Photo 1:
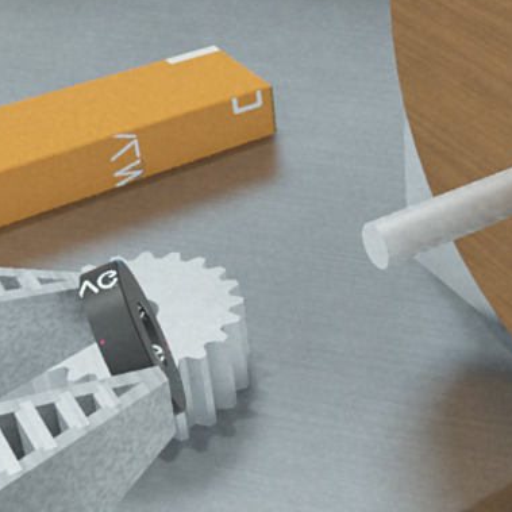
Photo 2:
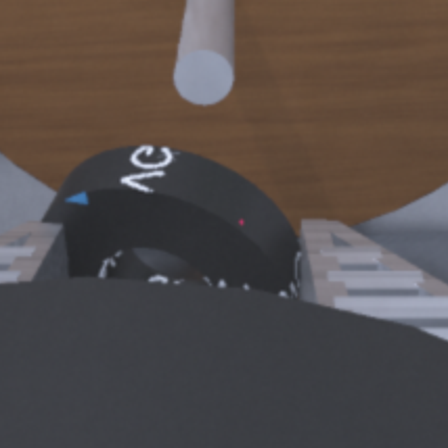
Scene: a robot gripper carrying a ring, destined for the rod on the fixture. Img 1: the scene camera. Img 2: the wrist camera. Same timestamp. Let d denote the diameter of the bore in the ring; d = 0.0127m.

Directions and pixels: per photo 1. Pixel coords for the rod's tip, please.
(375, 246)
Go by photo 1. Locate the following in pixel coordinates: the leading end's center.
(153, 334)
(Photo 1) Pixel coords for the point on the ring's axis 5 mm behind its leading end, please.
(125, 346)
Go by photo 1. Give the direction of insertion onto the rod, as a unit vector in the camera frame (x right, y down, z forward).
[0.79, -0.31, 0.53]
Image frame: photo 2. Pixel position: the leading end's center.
(177, 242)
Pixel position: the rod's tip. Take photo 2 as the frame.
(203, 77)
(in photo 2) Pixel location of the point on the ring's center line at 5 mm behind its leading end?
(163, 276)
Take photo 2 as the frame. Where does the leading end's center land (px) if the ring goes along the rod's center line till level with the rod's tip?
(195, 85)
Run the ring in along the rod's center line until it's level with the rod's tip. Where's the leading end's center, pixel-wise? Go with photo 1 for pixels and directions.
(371, 248)
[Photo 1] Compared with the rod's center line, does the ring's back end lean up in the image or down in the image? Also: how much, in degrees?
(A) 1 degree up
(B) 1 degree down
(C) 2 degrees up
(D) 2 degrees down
D
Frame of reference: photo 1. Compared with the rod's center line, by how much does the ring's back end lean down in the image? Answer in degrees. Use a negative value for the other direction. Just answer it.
2
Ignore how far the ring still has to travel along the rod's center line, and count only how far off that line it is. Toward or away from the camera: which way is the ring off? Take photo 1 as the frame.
Away from the camera
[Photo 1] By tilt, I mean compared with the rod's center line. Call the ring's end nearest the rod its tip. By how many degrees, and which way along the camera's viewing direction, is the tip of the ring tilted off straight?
21° toward the camera
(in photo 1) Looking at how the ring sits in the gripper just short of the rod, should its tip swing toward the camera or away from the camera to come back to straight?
Its tip should swing 21° away from the camera.
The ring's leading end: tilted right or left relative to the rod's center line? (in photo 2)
Right
